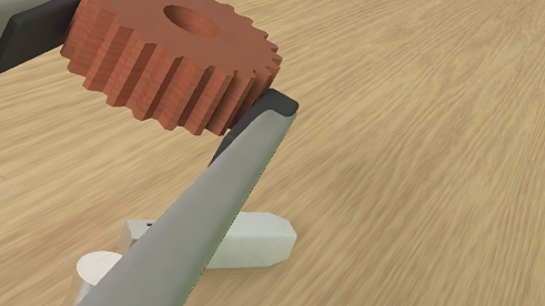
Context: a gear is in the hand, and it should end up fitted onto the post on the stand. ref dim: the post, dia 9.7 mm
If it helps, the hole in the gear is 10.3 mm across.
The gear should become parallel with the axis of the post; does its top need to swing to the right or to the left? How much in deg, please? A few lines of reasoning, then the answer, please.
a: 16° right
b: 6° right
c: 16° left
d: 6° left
Leading end at (162, 77)
10 mm back along its center line: (186, 31)
If it were straight, that would be at (180, 28)
The difference has a component of 7.0 px to the right
At about 6.1 px/mm, that's 7.0 / 6.1 = 1.1 mm
Its top leans asin(1.1 / 10) = 6° that way, so its leading end points to the left
Answer: d

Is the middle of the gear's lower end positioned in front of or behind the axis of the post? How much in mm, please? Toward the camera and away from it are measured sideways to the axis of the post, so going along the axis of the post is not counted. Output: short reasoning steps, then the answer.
Leading end at (162, 77), post at (107, 269)
Gap along the axis ≈ 31.0 mm
Pushed straight on, it lands at (109, 220)
Its miss has a component of 48.1 px away from the viewer
Scale that way ≈ 3.48 px/mm
Offset = 48.1 / 3.48 = 13.8 mm
Answer: Behind, 13.8 mm
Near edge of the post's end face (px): (100, 287)
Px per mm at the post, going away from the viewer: 3.8
